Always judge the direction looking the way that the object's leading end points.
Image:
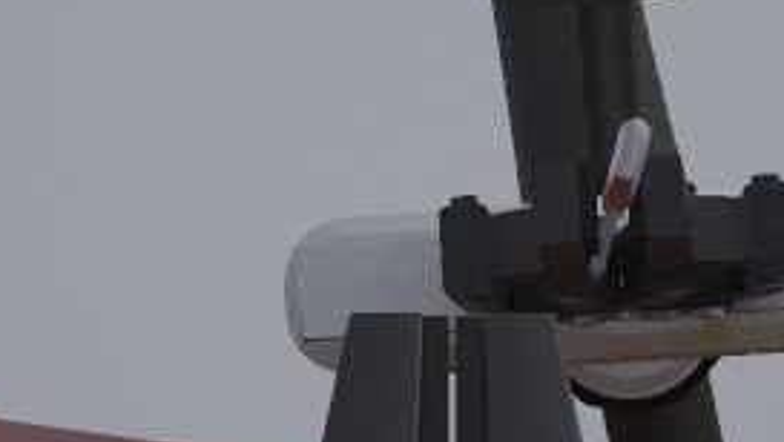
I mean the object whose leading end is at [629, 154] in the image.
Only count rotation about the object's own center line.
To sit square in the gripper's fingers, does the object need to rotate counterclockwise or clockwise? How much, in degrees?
Clockwise, 18.9 degrees
